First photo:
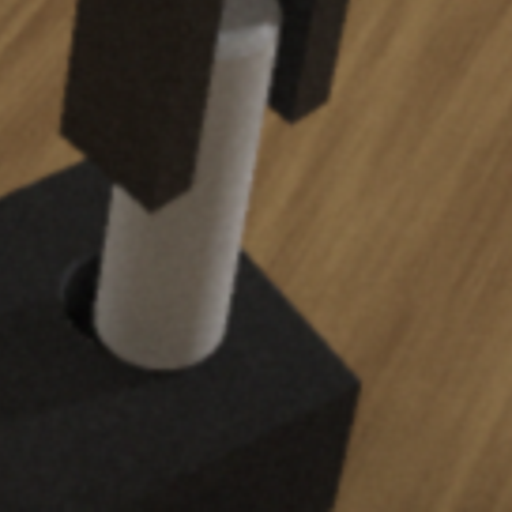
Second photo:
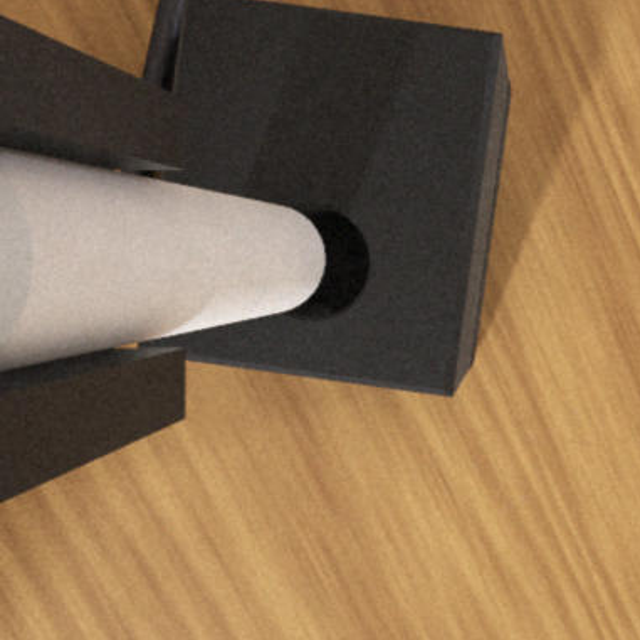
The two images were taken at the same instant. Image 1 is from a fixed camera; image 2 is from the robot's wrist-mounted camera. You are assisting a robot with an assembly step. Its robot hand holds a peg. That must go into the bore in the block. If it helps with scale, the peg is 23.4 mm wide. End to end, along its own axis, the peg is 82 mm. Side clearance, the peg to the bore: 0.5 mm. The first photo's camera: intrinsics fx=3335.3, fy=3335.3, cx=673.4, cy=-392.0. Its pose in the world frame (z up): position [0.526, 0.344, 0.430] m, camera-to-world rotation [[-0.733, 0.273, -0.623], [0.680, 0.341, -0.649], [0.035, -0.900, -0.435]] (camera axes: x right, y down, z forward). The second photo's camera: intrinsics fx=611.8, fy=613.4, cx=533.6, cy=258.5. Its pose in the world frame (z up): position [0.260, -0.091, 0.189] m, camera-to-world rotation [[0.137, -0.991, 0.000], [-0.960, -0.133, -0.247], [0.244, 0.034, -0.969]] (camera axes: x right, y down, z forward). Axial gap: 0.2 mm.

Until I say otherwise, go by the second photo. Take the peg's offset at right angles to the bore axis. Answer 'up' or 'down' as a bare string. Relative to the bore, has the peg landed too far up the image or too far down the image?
up
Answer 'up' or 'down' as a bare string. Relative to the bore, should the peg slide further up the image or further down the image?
down
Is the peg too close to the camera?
No.
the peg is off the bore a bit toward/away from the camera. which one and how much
away, 8 mm
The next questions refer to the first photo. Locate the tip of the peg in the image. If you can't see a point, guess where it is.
(159, 325)
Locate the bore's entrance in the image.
(130, 296)
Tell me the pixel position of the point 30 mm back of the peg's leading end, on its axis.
(177, 213)
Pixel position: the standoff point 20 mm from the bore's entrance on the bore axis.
(142, 222)
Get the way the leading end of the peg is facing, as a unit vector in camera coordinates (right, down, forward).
[-0.20, 0.79, 0.58]
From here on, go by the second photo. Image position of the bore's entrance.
(313, 262)
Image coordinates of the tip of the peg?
(275, 258)
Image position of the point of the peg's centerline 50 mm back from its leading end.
(124, 258)
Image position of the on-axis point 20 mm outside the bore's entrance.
(275, 262)
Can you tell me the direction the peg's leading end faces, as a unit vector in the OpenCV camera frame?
[0.00, 0.00, 1.00]
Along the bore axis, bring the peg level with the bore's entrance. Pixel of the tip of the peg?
(275, 258)
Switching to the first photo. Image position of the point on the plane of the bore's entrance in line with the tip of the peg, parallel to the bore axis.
(158, 326)
